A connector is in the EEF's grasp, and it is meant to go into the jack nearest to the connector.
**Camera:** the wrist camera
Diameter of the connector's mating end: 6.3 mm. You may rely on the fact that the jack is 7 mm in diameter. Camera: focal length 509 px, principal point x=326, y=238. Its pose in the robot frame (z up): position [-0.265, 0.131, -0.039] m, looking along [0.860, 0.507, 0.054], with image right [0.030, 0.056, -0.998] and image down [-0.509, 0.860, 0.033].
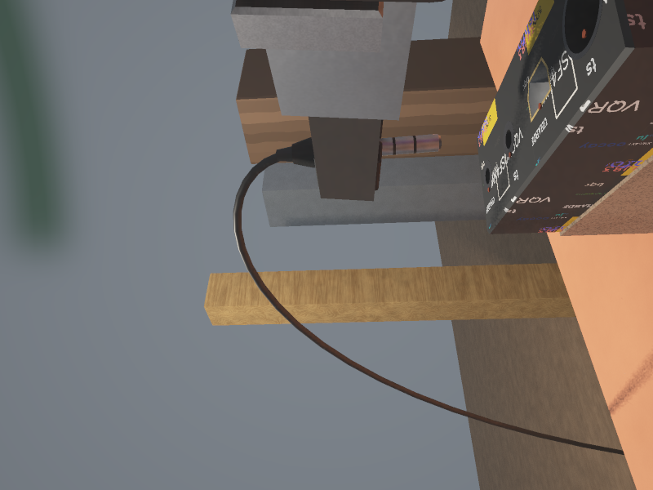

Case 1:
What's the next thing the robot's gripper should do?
Tilt the connector's back end 2° up in the image, pivoting on its leading end. Shift the connector 0.7 mm away from the camera. Then push it straight in.
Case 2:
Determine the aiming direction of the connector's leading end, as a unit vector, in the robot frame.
[0.02, -0.03, -1.00]
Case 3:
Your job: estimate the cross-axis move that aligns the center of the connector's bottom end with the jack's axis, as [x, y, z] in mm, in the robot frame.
[0.7, 0.1, 0.0]
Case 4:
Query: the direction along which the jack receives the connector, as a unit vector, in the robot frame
[0.00, 0.00, -1.00]
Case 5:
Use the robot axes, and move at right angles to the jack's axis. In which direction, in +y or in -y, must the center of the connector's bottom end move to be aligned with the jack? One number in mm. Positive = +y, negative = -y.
0.1
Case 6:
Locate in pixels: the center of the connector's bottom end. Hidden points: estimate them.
x=440, y=142
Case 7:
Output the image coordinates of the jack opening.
x=508, y=139
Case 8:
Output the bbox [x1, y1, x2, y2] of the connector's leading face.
[439, 136, 441, 148]
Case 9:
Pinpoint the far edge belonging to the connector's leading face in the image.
x=439, y=142
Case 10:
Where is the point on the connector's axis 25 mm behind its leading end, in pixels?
x=371, y=147
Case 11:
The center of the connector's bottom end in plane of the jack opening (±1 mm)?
no
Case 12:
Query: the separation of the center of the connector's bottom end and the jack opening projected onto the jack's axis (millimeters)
24.7 mm
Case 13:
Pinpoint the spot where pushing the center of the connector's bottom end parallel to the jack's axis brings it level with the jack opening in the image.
x=509, y=139
